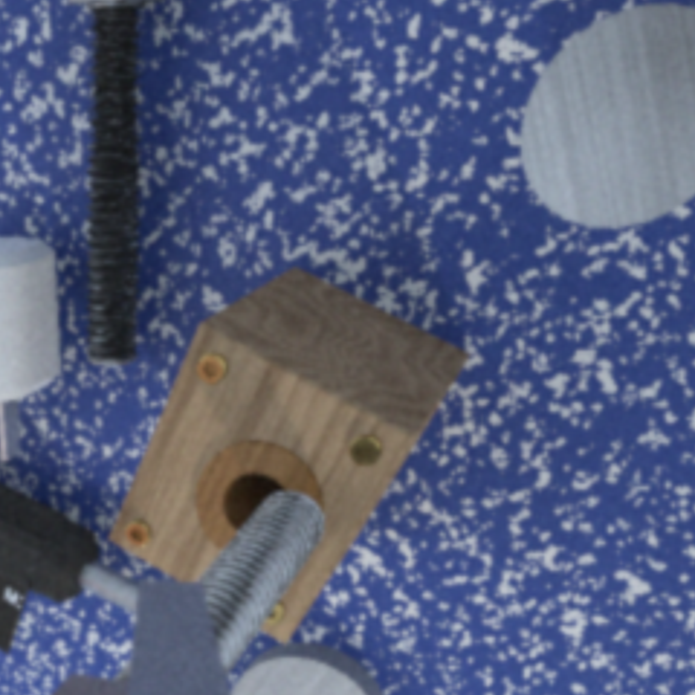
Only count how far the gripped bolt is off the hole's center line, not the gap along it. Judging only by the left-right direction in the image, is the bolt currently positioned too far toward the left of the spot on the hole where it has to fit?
No
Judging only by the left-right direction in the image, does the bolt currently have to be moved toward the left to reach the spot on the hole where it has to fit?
Yes
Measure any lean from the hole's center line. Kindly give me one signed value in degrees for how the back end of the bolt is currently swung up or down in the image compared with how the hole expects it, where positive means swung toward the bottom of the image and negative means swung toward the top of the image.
+2°
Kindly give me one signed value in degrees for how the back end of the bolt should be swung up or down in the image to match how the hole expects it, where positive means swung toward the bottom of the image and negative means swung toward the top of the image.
-2°
